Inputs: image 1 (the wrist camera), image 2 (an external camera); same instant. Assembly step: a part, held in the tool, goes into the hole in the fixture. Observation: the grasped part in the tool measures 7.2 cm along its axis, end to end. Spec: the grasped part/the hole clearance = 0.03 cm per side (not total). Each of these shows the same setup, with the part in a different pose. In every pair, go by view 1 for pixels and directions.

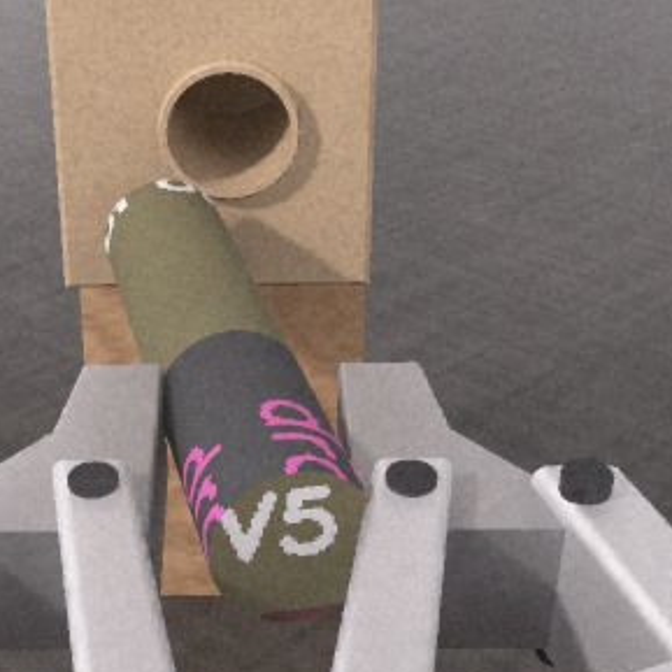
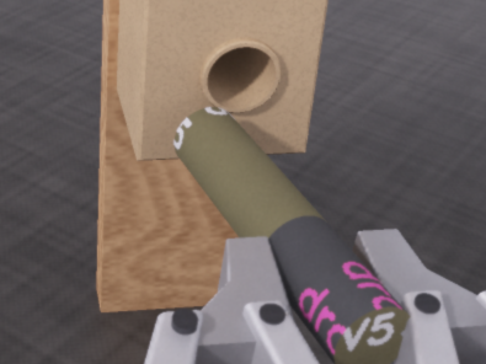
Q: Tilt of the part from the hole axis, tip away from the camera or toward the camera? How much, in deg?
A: Away, 1 degree
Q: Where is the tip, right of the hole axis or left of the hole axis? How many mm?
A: Left, 7.1 mm
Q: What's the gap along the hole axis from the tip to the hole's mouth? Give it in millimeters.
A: 4.5 mm

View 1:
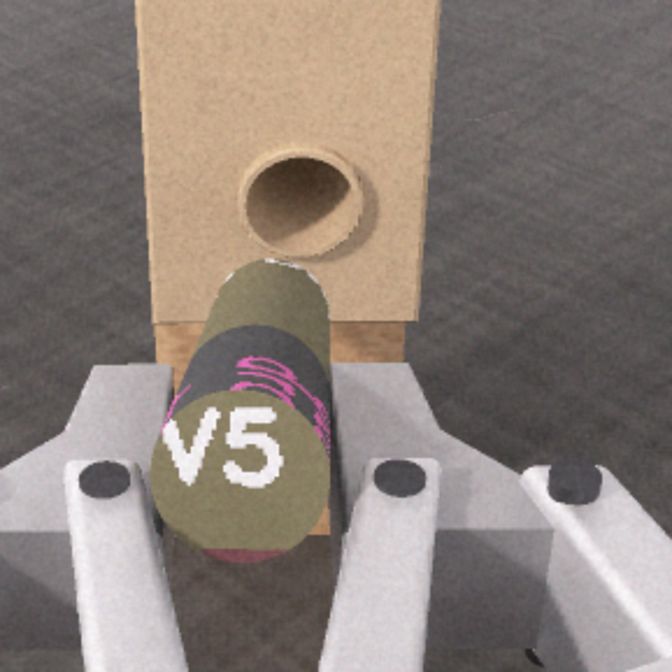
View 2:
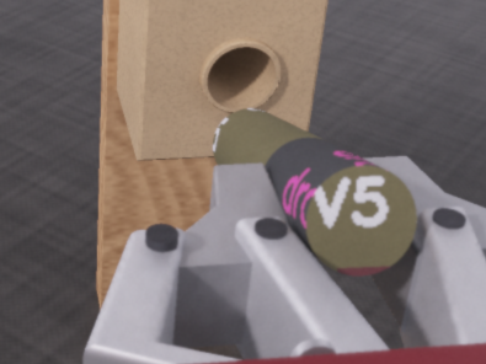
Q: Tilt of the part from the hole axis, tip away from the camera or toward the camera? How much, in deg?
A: Away, 24 degrees
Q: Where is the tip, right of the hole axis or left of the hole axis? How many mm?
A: Left, 4.7 mm
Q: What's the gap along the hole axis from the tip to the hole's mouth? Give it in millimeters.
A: 26.6 mm
